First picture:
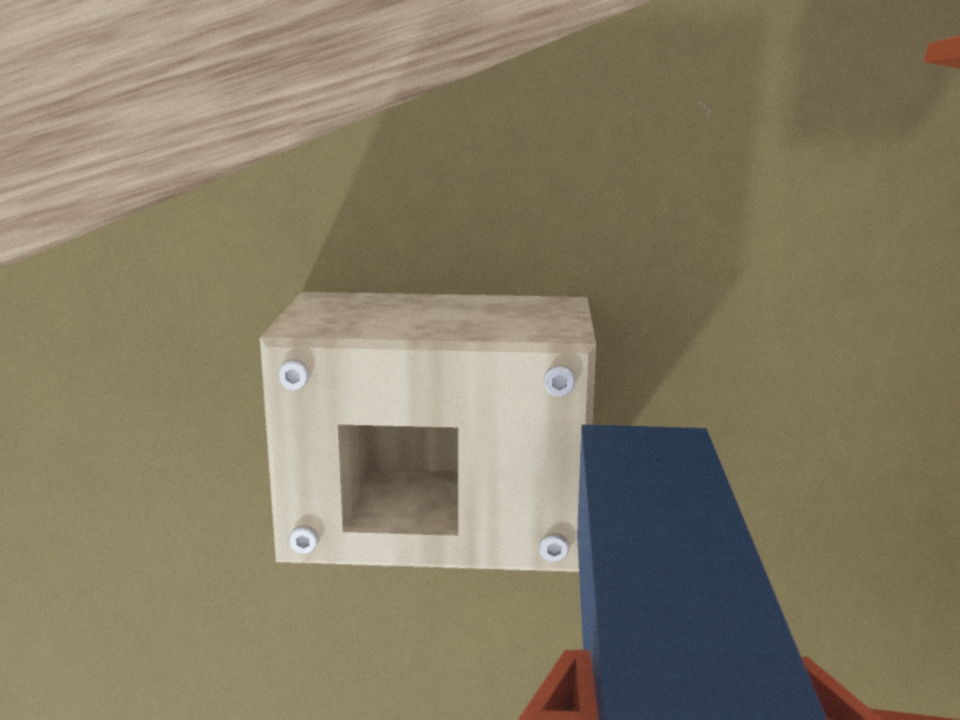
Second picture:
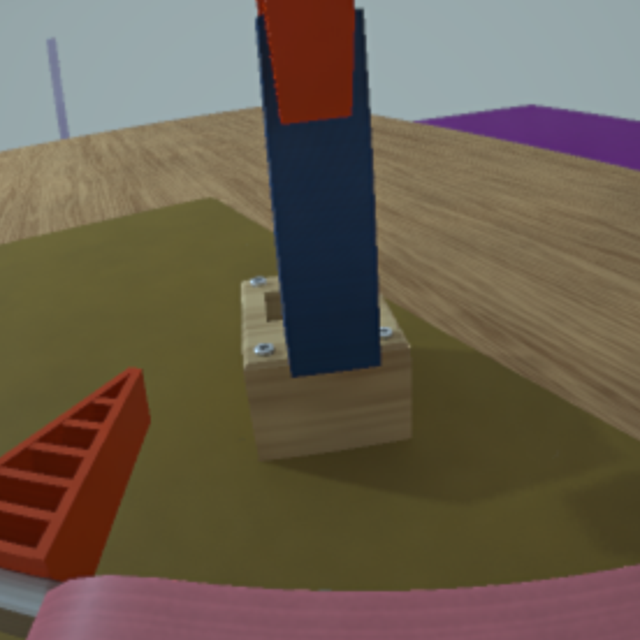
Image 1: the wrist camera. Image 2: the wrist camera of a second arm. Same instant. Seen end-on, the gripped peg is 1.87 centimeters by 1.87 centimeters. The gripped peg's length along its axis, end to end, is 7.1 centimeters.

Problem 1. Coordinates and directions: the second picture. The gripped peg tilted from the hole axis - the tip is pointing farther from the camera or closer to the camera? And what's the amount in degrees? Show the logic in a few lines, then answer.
If it were straight, the gripped peg would be seen about 59° from end-on
It's seen about 60° from end-on
Its rear end leans 60 - 59 = 1° farther from the camera, so its tip points closer to the camera
Answer: Closer, 1°
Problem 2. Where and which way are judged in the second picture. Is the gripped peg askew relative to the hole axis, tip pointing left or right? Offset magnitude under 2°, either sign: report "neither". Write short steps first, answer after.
Tip at [330, 350]
50 mm back along its center line: [313, 121]
If it were straight, that would be at [309, 122]
The difference has a component of 4.0 px right
At about 5.19 px/mm, that's 4.0 / 5.19 = 0.8 mm
Its rear end leans asin(0.8 / 50) = 1° that way, so its tip points left
Answer: neither
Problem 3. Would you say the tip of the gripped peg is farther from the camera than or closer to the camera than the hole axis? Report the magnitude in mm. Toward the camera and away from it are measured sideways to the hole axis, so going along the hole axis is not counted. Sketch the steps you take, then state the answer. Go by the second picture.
The second picture: tip at [330, 350], hole at [299, 302]
The first picture: tip at [640, 482], hole at [399, 481]
Let g be the gap along the axis, d the offset away from the second picture's camera, and s the offset to the right in the second picture
s ≈ 6.4 mm
In the second picture it looks -11.4 mm out along the axis: 0.9 g + 0.43 d - 0.01 s = -11.4
In the first picture it looks 35.5 mm across the axis (right is positive): -0.98 d - 0.22 s = 35.5
Solving: g = 5.4 mm, d = -37.7 mm
Answer: Closer, 37.7 mm
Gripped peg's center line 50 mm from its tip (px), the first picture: [681, 685]
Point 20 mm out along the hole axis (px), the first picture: [380, 542]
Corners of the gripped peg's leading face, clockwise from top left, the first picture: [581, 424], [706, 428], [697, 539], [577, 535]
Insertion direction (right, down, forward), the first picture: [0.06, -0.32, 0.95]
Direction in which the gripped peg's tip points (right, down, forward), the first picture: [0.07, -0.30, 0.95]
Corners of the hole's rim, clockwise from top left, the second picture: [263, 292], [328, 284], [338, 312], [266, 322]
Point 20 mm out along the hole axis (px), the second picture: [292, 235]
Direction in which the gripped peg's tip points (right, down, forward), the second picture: [0.08, 0.96, 0.27]
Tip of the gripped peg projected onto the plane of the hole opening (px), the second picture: [332, 371]
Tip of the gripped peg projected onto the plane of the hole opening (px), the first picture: [636, 467]
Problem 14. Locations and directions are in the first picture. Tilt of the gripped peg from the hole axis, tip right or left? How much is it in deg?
Right, 1°
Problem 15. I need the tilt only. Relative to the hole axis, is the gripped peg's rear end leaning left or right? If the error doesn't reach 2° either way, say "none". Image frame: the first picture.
none
